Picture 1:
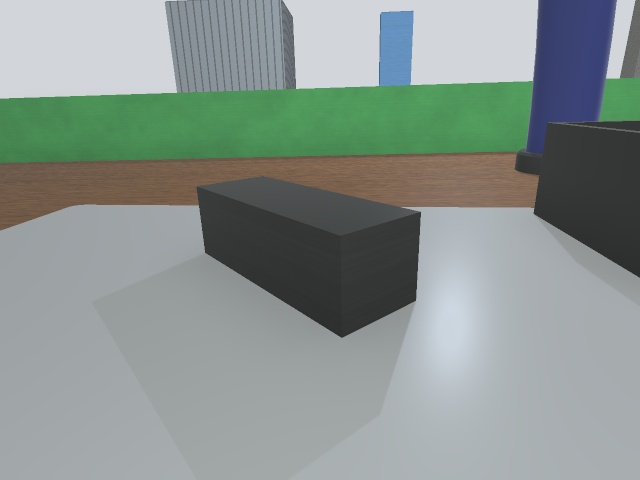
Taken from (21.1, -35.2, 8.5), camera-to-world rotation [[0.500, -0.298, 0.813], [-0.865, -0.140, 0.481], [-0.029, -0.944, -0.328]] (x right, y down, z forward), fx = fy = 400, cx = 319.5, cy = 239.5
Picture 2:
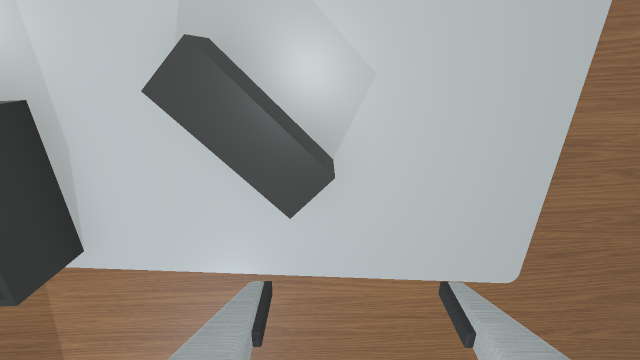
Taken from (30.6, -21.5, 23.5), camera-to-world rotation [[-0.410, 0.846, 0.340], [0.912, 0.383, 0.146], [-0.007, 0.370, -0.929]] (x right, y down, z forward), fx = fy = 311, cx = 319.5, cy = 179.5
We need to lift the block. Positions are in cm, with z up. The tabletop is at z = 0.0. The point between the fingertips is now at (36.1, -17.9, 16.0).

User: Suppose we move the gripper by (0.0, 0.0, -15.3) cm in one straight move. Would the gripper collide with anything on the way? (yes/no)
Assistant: yes

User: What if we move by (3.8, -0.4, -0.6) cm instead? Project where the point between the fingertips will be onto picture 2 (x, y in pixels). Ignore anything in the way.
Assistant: (294, 348)

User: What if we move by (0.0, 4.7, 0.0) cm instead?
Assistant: (485, 335)

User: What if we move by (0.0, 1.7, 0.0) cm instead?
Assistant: (405, 305)
